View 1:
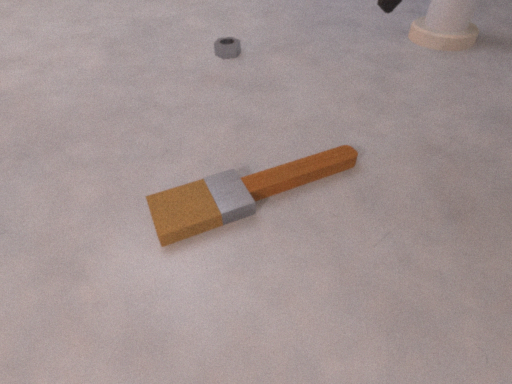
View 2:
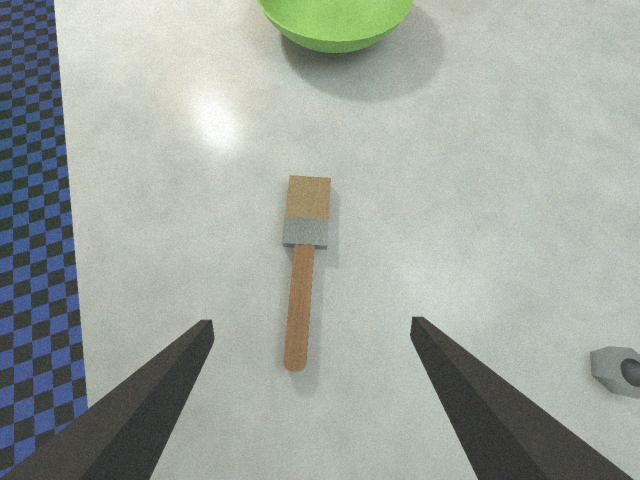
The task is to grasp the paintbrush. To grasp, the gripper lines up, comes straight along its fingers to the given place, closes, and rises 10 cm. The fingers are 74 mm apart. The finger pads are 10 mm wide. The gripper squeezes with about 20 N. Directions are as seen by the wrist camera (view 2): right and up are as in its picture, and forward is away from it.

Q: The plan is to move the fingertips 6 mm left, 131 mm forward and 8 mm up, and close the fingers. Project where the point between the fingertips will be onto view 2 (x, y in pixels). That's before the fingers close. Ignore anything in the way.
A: (310, 268)

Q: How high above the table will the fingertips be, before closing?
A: 8 mm

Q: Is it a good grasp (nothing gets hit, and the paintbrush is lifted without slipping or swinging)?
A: Yes

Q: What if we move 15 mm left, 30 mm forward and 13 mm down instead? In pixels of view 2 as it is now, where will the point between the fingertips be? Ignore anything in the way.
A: (284, 332)

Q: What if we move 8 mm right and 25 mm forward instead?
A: (332, 308)

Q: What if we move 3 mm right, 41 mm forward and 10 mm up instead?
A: (321, 282)

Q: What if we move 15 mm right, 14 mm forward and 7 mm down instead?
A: (348, 332)

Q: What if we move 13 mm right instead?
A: (348, 327)

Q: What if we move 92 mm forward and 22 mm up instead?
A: (316, 255)

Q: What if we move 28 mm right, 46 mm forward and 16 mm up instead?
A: (364, 269)

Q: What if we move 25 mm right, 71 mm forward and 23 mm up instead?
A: (354, 254)
